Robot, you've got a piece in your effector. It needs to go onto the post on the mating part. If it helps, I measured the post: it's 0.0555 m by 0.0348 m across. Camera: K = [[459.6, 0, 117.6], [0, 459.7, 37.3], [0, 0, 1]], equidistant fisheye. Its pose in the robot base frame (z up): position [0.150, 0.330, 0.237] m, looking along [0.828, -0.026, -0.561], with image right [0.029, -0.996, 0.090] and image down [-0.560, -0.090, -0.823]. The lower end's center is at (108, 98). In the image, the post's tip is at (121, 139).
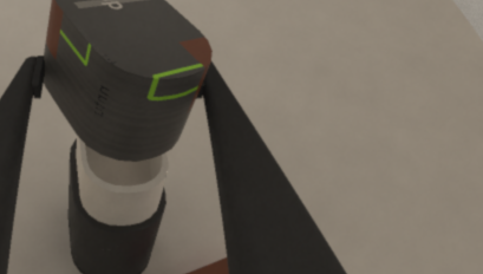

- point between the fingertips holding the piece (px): (118, 62)
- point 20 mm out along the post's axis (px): (126, 104)
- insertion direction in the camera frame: [-0.09, 0.82, 0.56]
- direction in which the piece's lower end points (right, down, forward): [-0.20, 0.81, 0.54]
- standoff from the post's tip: 32.0 mm
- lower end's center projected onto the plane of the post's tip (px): (102, 157)
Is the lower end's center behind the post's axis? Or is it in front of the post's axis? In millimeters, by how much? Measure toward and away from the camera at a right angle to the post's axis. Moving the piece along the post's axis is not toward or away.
11.0 mm in front
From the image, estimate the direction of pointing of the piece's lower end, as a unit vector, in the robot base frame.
[-0.01, 0.11, -0.99]
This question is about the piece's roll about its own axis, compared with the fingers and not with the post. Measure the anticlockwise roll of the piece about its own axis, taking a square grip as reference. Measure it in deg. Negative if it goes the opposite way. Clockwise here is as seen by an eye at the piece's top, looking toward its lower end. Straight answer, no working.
+31
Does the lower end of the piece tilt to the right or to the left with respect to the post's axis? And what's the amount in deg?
6° left
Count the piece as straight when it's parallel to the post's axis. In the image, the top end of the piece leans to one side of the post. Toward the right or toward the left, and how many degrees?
Toward the right, 6°
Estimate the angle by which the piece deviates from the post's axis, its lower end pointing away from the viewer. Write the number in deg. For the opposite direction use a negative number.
-1
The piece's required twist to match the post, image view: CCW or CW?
CW
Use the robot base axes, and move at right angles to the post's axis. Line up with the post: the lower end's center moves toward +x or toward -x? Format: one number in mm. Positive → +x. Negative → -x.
+10.6
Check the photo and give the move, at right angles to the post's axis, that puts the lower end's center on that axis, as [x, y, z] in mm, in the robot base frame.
[10.6, -7.2, 0.0]
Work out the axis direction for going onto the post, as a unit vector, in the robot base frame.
[0.00, 0.00, -1.00]
